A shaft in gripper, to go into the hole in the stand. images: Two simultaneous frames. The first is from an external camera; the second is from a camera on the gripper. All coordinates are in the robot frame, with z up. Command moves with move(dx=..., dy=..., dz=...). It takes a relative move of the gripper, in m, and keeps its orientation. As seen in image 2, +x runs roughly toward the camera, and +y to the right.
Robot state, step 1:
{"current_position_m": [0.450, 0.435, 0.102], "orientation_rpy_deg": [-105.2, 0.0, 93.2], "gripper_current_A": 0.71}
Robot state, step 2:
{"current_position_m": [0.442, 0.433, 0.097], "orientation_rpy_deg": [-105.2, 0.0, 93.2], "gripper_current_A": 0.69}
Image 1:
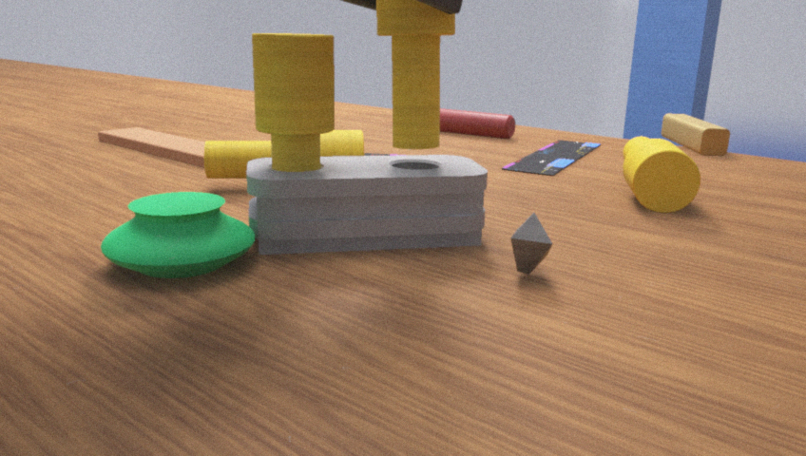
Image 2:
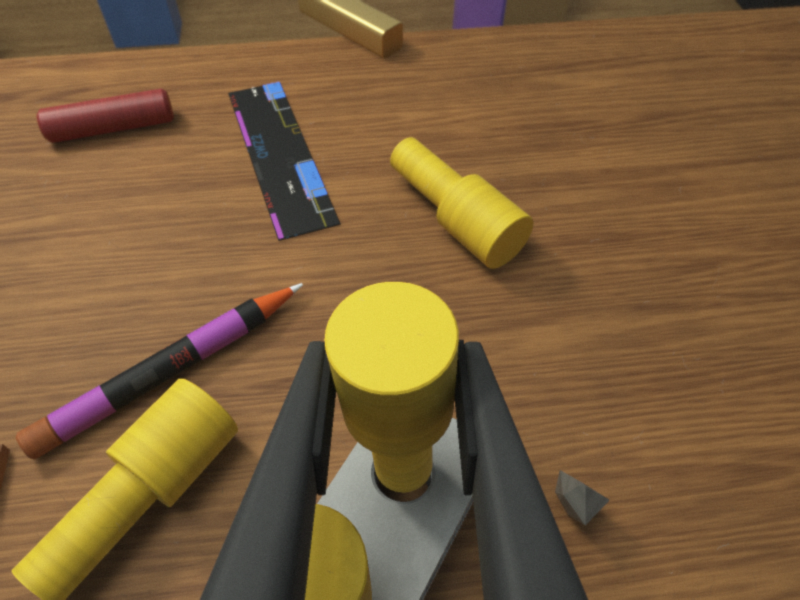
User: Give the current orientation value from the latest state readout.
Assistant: [-105.2, 0.0, 93.2]
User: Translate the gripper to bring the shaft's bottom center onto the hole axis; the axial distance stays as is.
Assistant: move(dx=0.000, dy=0.000, dz=0.000)
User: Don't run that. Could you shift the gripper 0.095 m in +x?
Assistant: move(dx=0.095, dy=0.000, dz=0.000)
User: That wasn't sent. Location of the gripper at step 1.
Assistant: [0.450, 0.435, 0.102]
